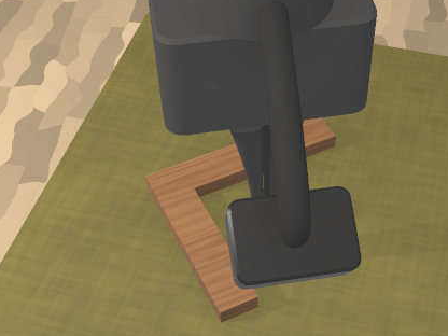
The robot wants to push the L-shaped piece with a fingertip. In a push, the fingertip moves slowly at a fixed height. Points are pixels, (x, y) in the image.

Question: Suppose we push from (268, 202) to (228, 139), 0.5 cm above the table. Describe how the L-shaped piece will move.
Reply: It slides, and turns counterclockwise by about 20° (seen from above).
